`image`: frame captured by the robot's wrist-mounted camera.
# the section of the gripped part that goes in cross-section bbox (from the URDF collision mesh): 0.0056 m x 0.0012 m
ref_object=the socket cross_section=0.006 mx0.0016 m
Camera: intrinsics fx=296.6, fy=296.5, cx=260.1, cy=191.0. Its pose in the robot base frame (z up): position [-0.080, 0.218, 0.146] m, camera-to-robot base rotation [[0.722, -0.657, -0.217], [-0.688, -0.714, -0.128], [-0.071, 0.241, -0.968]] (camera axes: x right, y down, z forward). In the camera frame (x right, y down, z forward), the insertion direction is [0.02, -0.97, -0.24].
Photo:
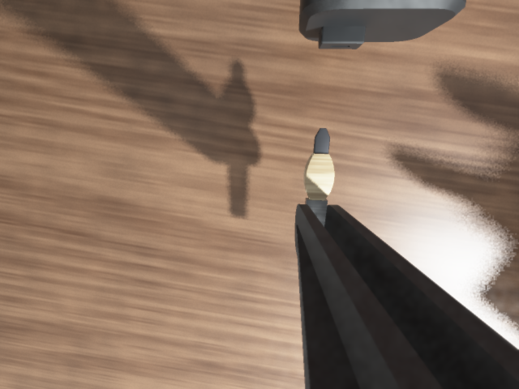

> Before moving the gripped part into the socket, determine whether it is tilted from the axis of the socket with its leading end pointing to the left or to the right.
Right
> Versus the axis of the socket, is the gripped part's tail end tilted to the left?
Yes
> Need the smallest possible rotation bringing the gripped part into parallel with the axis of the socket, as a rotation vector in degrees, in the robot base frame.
[-1, 1, 1]
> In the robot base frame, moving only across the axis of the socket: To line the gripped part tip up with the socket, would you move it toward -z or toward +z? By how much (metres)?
+z, 0.0085 m
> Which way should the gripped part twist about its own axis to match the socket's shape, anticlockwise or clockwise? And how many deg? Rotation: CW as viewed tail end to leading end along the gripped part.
Can't tell exactly from this view: somewhere between 0° and 29° anticlockwise. A closer look or another angle would help.
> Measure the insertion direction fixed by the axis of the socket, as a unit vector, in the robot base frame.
[0.70, 0.71, 0.00]
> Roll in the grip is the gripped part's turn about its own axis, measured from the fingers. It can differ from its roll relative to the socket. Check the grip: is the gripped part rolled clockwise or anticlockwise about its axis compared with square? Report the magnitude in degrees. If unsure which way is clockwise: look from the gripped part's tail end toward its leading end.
Hard to tell from this view: probably between 12° clockwise and 18° anticlockwise. I'd look again from closer, or from another side.
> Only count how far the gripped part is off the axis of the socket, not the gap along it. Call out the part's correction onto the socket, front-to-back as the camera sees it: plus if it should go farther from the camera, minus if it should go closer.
-8.0 mm
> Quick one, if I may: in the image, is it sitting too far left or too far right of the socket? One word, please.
left
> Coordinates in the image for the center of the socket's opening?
(340, 46)
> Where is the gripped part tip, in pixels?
(323, 128)
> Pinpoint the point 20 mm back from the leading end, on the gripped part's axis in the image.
(318, 182)
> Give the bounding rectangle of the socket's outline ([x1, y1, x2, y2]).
[330, 45, 350, 47]
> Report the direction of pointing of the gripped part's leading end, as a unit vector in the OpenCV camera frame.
[0.04, -0.96, -0.27]
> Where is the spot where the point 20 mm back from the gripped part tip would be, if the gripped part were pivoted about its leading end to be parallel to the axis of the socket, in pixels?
(319, 182)
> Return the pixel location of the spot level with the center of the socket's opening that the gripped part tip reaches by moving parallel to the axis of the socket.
(328, 52)
